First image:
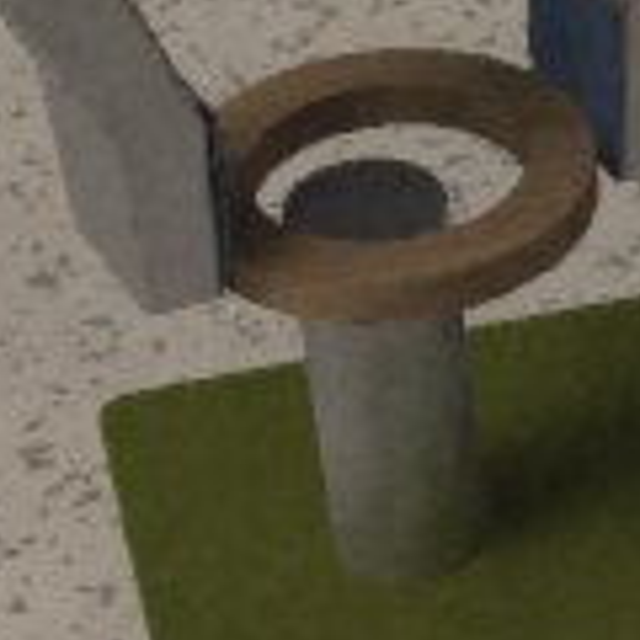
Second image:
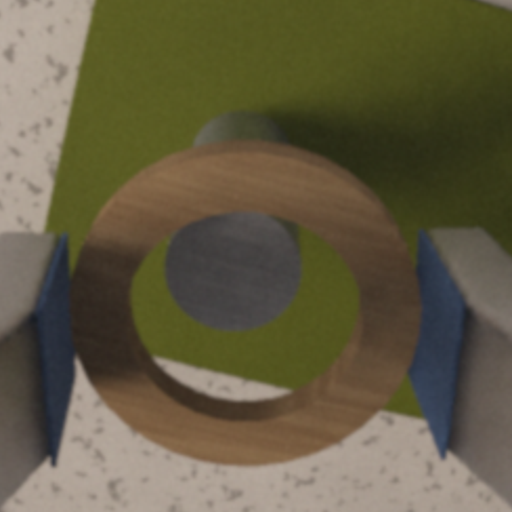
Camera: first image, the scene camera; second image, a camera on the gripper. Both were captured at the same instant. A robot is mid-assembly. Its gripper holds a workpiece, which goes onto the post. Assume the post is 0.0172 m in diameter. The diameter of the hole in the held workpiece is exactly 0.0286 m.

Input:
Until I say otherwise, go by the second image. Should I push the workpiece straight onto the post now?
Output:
Yes. It's lined up and straight, so push it straight on.
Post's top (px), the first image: (364,203)
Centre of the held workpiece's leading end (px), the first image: (392,202)
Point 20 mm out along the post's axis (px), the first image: (341,40)
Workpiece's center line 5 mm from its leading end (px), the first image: (386,162)
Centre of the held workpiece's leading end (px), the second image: (244,303)
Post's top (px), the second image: (232,270)
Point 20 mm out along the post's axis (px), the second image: (226,348)
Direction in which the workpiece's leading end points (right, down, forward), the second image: [0.06, -0.27, 0.96]
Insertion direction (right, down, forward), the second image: [0.06, -0.27, 0.96]
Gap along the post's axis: 1.7 mm
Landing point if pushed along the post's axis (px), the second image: (245,297)
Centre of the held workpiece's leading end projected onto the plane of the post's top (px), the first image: (394,216)

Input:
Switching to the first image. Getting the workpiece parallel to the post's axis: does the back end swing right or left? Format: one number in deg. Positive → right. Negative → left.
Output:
0
